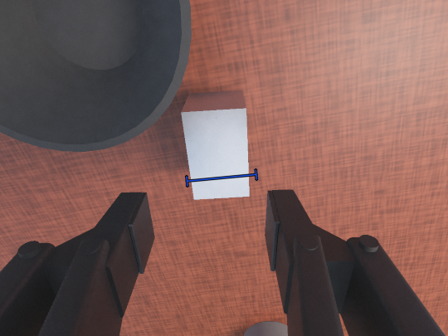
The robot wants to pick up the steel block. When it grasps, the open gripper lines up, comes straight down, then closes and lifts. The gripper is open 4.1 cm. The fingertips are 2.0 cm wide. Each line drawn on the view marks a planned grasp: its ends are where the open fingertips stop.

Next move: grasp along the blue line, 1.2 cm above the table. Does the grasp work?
Yes
